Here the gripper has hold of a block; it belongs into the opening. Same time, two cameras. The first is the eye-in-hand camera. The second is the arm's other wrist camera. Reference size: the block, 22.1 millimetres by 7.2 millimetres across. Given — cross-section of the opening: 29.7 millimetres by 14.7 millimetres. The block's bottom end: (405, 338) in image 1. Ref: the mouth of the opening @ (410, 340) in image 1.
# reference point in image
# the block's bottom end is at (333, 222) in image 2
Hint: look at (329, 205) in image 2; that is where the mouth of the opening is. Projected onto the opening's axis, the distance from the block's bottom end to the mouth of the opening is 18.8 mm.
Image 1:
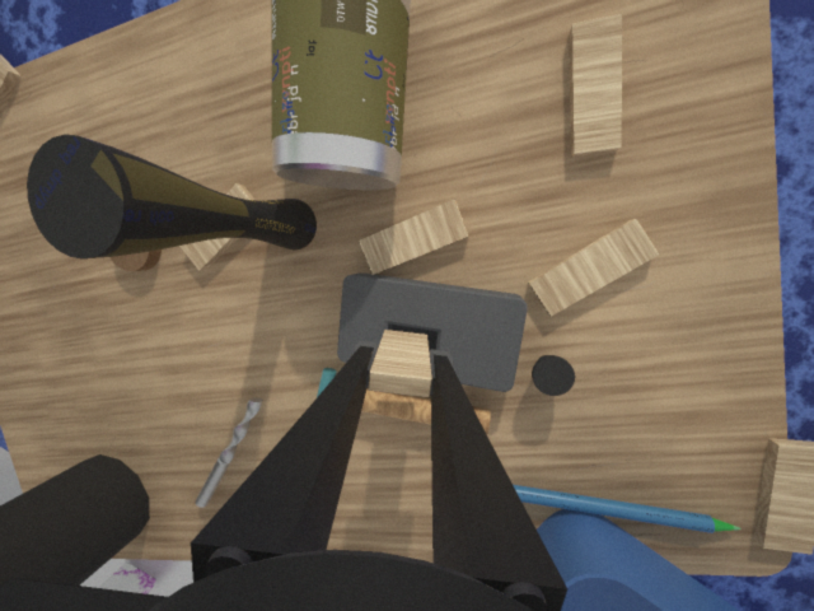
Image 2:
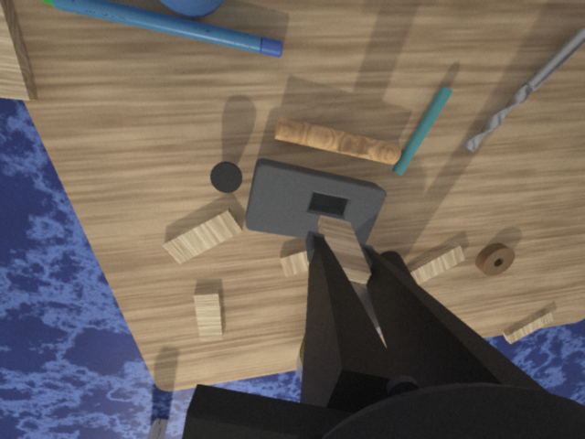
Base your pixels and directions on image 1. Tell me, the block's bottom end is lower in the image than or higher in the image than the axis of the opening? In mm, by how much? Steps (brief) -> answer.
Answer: Tip at (405, 338), opening at (410, 340)
Gap along the axis ≈ 18.8 mm
Pushed straight in, it lands at (412, 330)
Its miss has a component of 10.0 px toward the top of the picture
Scale that way ≈ 1.69 px/mm
Offset = 10.0 / 1.69 = 5.9 mm
So: Higher, 5.9 mm
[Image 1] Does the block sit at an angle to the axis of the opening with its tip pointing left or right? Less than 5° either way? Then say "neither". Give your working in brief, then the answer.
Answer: Tip at (405, 338)
50 mm back along its center line: (401, 373)
If it were straight, that would be at (378, 370)
The difference has a component of 22.3 px right
At about 2.5 px/mm, that's 22.3 / 2.5 = 8.9 mm
Its rear end leans asin(8.9 / 50) = 10° that way, so its tip points left
So: Left
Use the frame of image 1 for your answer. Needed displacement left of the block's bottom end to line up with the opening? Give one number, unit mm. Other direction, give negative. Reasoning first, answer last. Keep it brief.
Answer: Tip at (405, 338), opening at (410, 340)
Gap along the axis ≈ 18.8 mm
Pushed straight in, it lands at (412, 330)
Its miss has a component of 1.2 px right
Scale that way ≈ 1.7 px/mm
Offset = 1.2 / 1.7 = 0.7 mm
So: 0.7
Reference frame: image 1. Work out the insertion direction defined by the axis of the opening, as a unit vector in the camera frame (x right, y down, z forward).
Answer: [0.20, -0.16, 0.97]
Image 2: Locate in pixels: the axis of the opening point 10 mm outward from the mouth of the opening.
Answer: (332, 210)
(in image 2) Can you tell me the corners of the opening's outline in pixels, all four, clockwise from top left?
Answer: (314, 193), (349, 200), (343, 216), (308, 210)
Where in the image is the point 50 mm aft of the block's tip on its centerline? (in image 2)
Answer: (344, 261)
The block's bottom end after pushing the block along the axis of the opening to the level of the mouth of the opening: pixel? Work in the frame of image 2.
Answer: (326, 212)
